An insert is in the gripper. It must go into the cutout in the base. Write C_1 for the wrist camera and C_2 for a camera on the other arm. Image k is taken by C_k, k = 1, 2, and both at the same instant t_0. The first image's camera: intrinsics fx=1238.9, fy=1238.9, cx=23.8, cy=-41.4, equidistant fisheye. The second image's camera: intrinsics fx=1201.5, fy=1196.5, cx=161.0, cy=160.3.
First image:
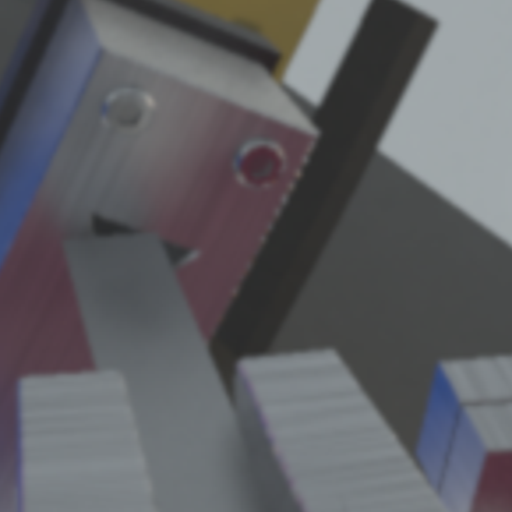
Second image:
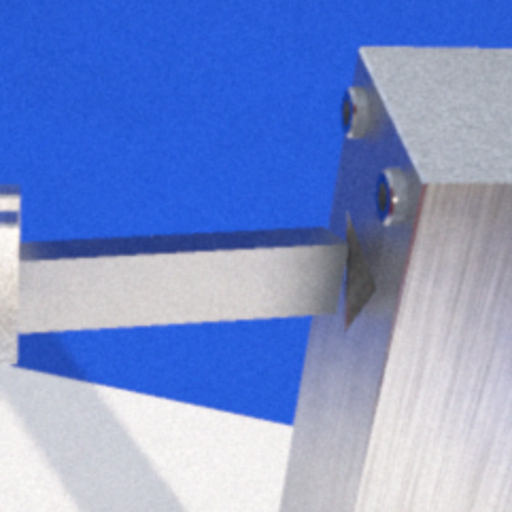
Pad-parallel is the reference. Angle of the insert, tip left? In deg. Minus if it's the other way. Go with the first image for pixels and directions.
+2

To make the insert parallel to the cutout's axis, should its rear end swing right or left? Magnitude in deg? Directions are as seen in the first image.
1 deg left

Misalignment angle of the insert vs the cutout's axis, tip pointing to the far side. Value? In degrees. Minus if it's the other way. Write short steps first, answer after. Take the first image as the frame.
Tip at (109, 260)
30 mm back along its center line: (160, 410)
If it were straight, that would be at (150, 399)
The difference has a component of 13.8 px to the far side
At about 8.91 px/mm, that's 13.8 / 8.91 = 1.5 mm
Its rear end leans asin(1.5 / 30) = 3° that way, so its tip points to the near side
So: -3

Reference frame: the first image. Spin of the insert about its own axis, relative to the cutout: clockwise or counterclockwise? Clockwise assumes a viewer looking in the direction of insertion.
counterclockwise

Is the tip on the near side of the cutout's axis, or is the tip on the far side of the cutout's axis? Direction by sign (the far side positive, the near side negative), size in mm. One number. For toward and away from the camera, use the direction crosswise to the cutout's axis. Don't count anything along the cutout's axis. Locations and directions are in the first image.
-1.9

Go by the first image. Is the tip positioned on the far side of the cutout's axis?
no
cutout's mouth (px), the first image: (129, 262)
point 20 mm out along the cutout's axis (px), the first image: (157, 347)
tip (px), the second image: (335, 261)
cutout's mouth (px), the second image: (355, 277)
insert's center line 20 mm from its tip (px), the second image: (164, 270)
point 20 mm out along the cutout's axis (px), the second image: (180, 278)
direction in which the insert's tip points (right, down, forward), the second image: [0.99, -0.04, 0.13]
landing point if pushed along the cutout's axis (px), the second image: (350, 261)
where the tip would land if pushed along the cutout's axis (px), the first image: (107, 253)
